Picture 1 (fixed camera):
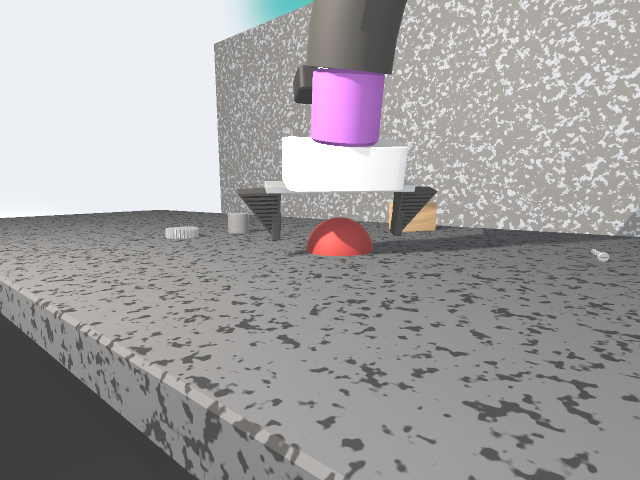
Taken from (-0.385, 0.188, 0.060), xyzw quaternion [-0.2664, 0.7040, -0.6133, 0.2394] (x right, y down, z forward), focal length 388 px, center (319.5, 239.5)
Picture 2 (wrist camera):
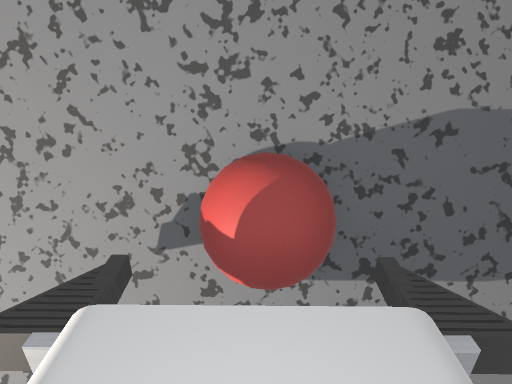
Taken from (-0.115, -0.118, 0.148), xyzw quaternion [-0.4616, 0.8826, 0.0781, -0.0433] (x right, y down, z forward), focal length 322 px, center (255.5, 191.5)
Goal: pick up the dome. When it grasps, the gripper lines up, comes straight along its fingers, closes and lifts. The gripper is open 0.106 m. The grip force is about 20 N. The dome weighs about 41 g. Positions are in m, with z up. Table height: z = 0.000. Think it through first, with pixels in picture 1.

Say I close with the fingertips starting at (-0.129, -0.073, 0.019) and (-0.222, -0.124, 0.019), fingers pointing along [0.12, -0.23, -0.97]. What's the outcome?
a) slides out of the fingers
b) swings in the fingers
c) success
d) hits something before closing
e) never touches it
Open fingertips: (304, 231) and (419, 233)
Their height above the table: 0.019 m
Way in: clear.
The fingers overlap it by 0.010 m from their tips.
They meet a corner or a slope.
That's too steep for friction to hold.
Answer: a
